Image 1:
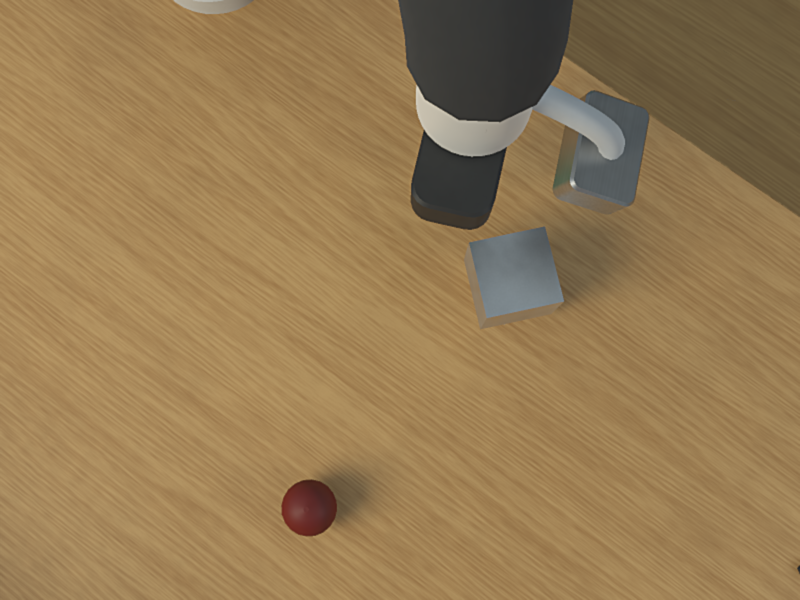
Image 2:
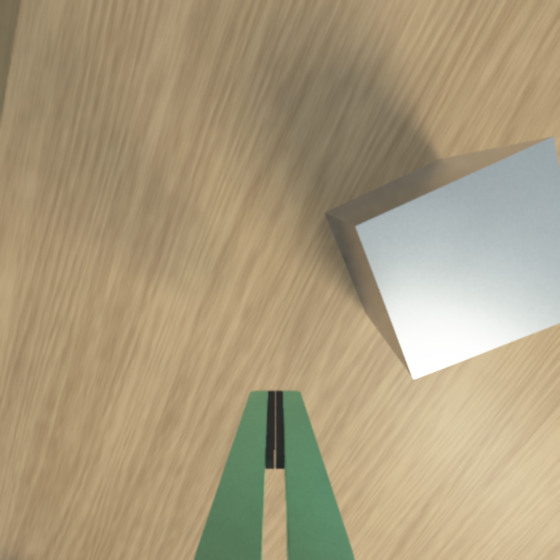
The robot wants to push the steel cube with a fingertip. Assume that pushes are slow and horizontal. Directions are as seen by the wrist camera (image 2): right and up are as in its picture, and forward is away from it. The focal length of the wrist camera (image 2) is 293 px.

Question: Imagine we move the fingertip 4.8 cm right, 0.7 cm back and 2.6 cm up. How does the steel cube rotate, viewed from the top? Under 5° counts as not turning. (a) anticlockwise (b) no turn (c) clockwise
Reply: a
